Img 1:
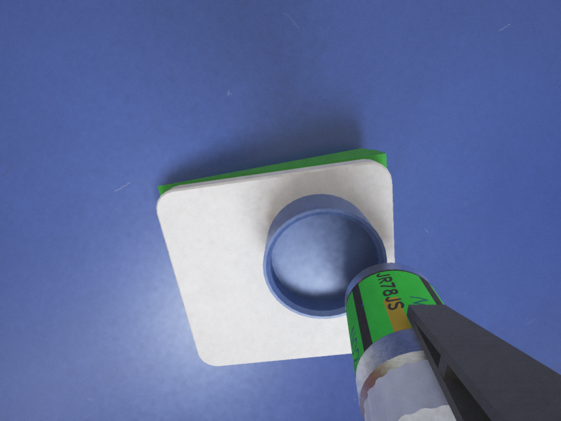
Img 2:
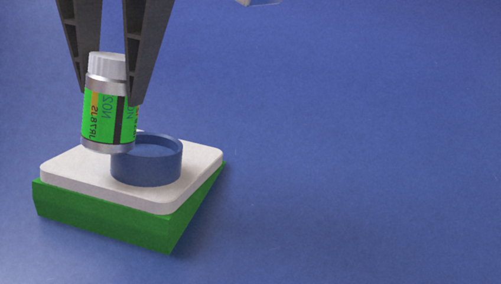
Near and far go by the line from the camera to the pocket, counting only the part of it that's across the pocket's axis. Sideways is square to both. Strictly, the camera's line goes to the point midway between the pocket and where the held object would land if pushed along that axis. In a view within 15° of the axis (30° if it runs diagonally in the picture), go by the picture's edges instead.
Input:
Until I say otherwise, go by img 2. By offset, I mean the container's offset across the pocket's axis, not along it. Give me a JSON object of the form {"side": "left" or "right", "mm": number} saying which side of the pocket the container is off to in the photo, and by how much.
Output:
{"side": "left", "mm": 27.5}
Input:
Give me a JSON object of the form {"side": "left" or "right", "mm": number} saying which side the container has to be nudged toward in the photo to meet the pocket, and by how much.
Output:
{"side": "right", "mm": 27.5}
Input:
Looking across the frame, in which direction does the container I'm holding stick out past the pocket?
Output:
To the left.
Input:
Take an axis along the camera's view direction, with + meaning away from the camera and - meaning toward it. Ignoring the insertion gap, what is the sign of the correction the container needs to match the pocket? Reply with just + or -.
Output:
+
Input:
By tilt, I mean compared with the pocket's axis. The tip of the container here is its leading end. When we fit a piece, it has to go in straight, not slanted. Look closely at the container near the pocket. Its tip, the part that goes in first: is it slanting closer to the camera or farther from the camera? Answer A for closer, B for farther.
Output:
A
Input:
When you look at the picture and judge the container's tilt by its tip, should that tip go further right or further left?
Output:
The tip should go further right.
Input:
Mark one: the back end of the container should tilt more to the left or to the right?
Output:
left
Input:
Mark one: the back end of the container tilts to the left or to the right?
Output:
right
